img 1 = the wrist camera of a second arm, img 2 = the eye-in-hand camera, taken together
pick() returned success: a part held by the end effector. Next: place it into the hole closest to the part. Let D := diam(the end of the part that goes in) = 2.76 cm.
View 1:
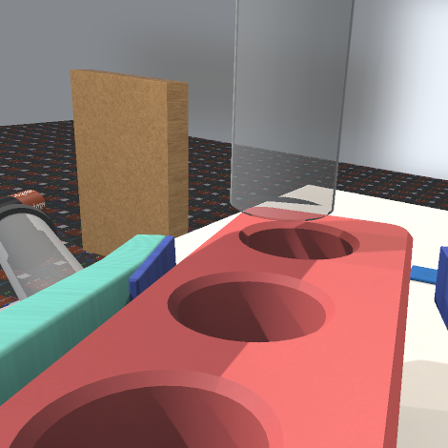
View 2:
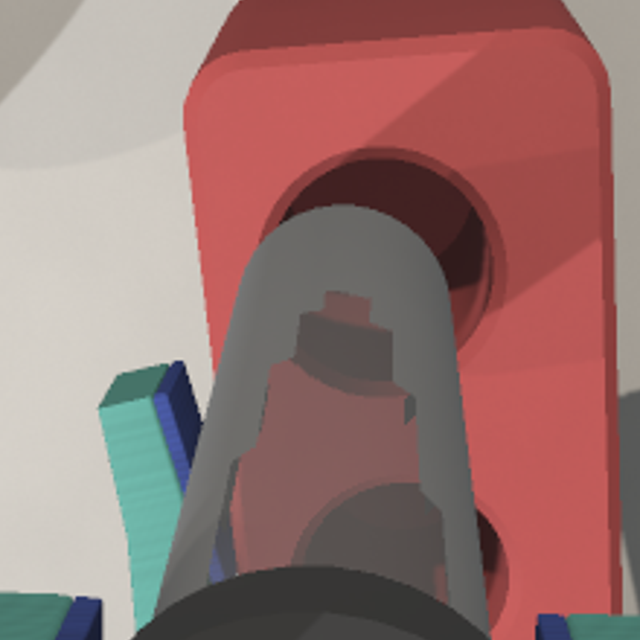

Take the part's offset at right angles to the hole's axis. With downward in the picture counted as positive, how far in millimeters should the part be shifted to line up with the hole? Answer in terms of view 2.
-2.5 mm
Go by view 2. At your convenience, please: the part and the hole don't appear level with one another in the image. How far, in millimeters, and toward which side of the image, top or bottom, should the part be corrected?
Toward the top, 2.5 mm
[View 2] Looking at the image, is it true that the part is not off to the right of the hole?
Yes
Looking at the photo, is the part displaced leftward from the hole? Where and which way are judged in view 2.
Yes
